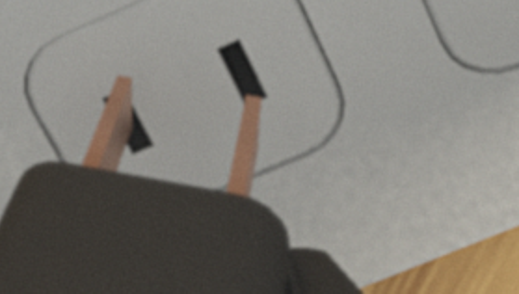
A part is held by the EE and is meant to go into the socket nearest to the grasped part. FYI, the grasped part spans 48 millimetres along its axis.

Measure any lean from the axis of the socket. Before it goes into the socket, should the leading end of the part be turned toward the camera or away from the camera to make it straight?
away

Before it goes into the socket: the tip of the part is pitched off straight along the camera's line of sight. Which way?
Toward the lens

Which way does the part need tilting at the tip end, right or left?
Left

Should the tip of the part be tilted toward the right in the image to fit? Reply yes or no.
no

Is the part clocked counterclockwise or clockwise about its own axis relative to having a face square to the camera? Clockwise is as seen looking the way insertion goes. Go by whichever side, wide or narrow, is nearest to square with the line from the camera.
counterclockwise

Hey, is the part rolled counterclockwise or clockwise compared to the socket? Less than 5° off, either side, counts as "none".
clockwise

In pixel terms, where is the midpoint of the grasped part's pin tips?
[187, 110]

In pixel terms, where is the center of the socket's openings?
[185, 97]

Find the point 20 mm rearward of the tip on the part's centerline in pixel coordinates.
[145, 262]

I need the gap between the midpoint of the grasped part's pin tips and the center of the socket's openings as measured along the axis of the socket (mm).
2.4 mm
